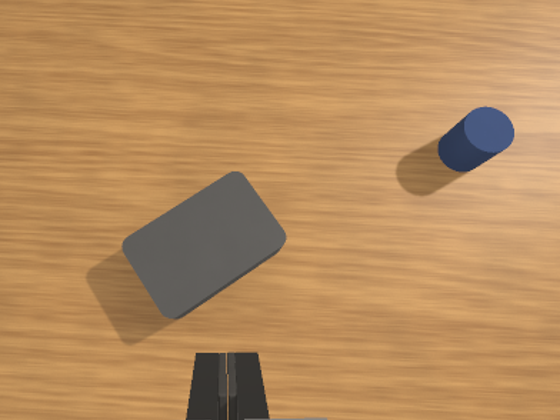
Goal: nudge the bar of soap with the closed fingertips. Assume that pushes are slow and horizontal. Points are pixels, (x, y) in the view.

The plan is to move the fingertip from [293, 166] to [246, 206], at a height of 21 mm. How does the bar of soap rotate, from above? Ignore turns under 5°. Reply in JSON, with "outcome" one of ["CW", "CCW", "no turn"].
{"outcome": "no turn"}
